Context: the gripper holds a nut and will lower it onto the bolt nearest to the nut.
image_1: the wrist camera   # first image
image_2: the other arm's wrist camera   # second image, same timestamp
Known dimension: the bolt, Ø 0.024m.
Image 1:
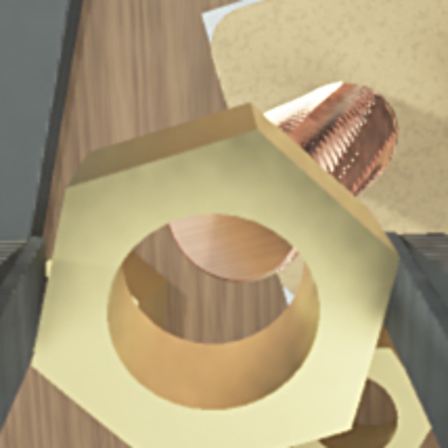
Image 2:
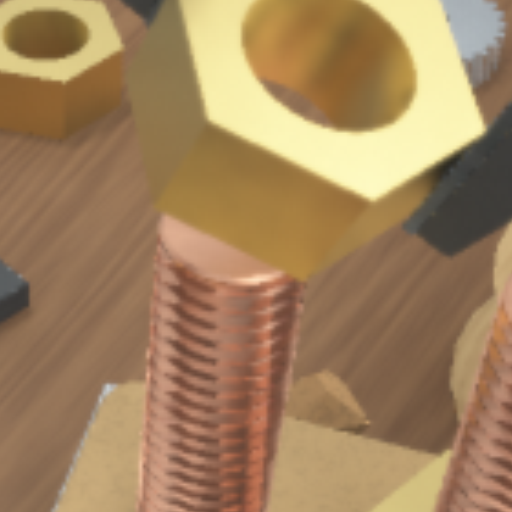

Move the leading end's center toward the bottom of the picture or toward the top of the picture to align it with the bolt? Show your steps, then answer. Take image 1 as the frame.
Leading end at (212, 261), bolt at (232, 212)
Gap along the axis ≈ 19.3 mm
Pushed straight on, it lands at (258, 226)
Its miss has a component of 12.4 px toward the bottom of the picture
Scale that way ≈ 6.32 px/mm
Offset = 12.4 / 6.32 = 2.0 mm
=> up
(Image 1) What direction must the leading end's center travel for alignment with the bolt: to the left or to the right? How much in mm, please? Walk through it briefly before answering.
Leading end at (212, 261), bolt at (232, 212)
Gap along the axis ≈ 19.3 mm
Pushed straight on, it lands at (258, 226)
Its miss has a component of 25.8 px to the right
Scale that way ≈ 6.23 px/mm
Offset = 25.8 / 6.23 = 4.1 mm
=> 4.1 mm left
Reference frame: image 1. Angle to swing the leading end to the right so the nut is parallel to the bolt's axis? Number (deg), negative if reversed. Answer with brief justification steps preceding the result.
Leading end at (212, 261)
20 mm back along its center line: (213, 314)
If it were straight, that would be at (151, 307)
The difference has a component of 58.4 px to the right
At about 8.14 px/mm, that's 58.4 / 8.14 = 7.2 mm
Its back end leans asin(7.2 / 20) = 21° that way, so its leading end points to the left
=> 21
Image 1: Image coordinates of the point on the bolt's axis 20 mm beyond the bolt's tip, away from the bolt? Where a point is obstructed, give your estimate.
(182, 245)
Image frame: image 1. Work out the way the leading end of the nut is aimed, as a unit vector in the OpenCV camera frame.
[0.04, -0.09, 1.00]
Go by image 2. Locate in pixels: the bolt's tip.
(236, 227)
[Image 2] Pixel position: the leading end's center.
(266, 146)
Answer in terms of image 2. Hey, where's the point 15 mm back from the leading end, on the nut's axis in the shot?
(311, 81)
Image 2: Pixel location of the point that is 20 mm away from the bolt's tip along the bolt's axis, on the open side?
(248, 123)
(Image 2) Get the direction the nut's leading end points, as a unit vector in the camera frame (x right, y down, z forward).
[-0.22, 0.50, 0.84]
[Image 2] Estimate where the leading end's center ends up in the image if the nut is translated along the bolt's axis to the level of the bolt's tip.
(252, 245)
